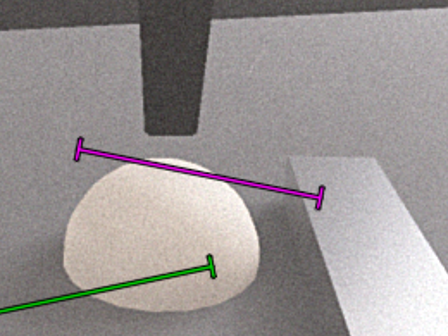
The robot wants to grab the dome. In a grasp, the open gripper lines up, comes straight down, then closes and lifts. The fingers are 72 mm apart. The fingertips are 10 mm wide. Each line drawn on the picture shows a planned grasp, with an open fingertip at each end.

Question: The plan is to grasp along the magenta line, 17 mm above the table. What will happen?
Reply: It slips out as the fingers close.
